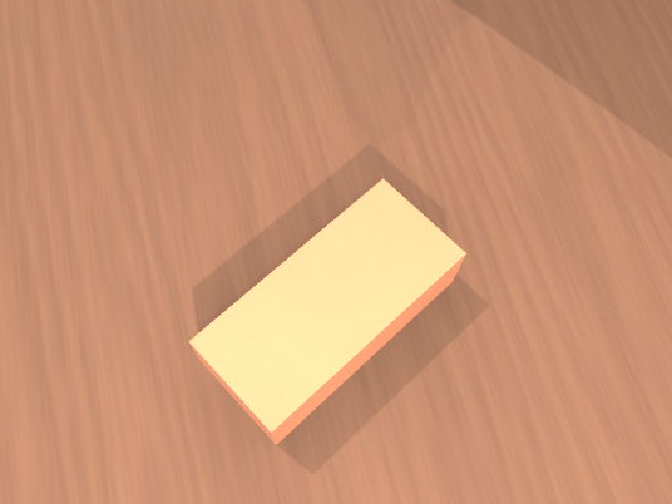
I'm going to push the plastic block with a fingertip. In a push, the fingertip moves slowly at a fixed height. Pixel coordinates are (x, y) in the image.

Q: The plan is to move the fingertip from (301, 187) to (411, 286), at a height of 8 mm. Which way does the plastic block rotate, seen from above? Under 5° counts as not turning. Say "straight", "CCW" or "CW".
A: CW
